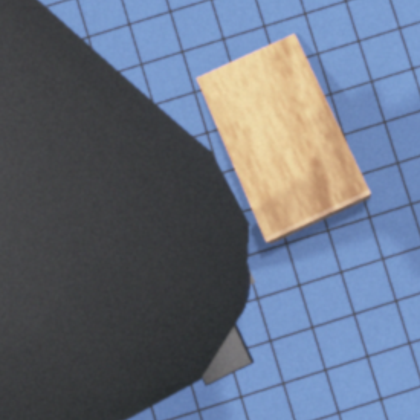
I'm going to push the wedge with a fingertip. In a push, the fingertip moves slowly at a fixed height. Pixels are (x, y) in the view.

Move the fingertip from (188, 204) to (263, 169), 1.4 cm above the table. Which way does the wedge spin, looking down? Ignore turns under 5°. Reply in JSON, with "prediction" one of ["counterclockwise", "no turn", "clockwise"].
{"prediction": "no turn"}

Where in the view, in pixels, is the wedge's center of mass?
(292, 158)
